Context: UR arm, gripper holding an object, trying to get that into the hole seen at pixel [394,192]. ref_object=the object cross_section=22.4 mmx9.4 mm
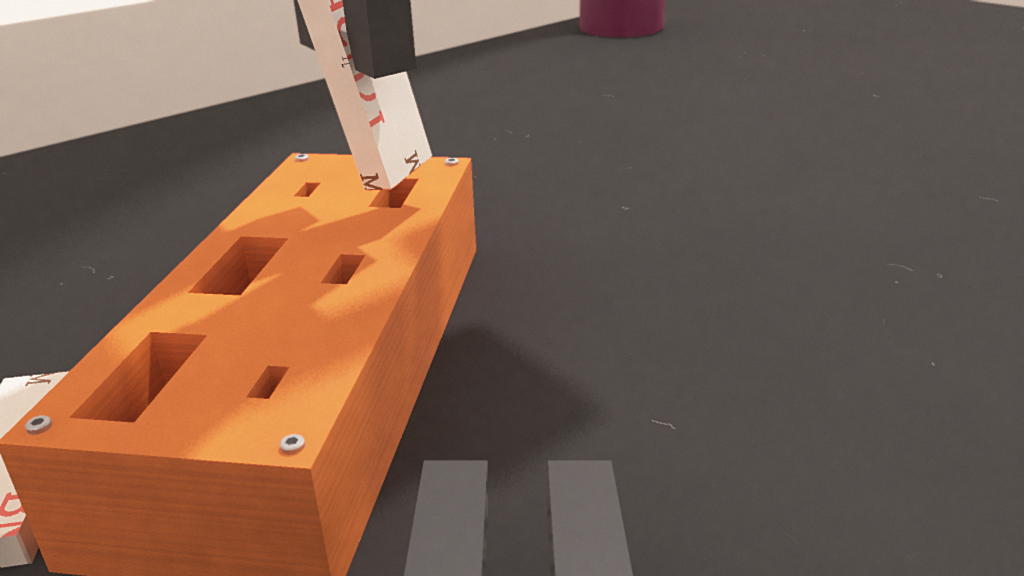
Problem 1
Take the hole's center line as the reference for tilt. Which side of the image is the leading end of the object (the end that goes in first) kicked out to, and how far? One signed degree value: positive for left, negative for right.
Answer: -12°
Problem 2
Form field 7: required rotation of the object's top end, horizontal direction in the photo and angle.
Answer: Right, 12°
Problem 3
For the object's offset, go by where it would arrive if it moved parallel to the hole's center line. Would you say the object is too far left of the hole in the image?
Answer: No
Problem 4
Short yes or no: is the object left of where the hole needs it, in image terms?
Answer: No
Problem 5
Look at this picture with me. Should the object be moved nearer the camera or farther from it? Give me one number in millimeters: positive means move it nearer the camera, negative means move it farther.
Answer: -15.8 mm
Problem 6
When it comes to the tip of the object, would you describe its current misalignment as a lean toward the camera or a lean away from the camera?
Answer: Toward
